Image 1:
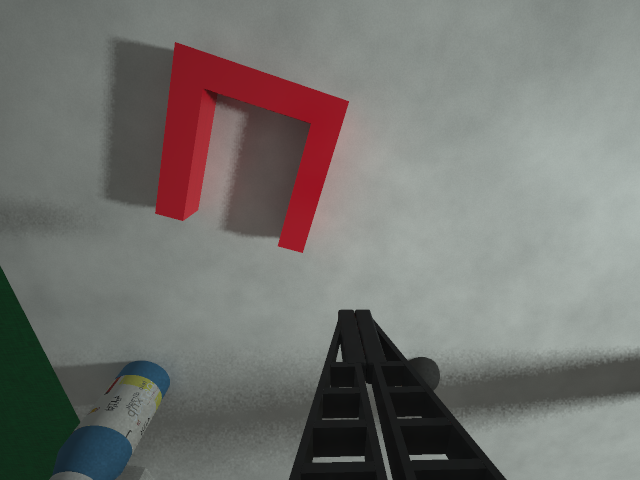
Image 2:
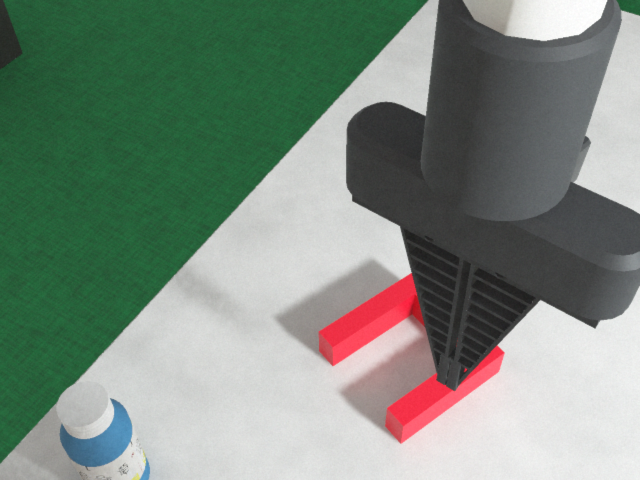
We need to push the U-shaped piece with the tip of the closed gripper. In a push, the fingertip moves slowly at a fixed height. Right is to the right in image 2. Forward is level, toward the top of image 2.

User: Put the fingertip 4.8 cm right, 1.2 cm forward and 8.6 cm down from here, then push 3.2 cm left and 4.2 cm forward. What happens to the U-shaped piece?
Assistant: It slides along with almost no turn.
